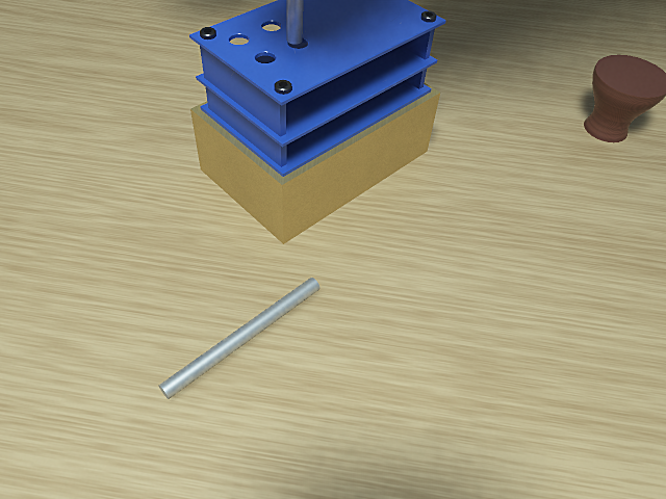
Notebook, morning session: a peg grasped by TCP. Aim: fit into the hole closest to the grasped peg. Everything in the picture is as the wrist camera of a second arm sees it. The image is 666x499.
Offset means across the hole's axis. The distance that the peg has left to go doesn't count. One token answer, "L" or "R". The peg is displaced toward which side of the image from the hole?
L

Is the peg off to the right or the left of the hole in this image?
The left

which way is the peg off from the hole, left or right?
left
